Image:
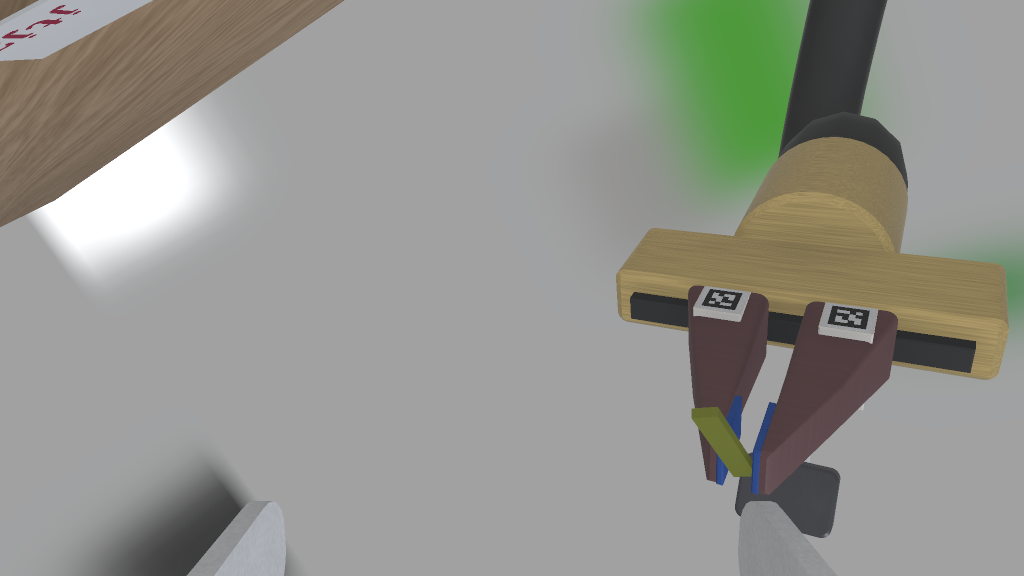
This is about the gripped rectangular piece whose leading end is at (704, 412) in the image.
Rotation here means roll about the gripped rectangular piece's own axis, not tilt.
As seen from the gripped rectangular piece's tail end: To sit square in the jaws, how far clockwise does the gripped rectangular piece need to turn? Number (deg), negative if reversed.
-13
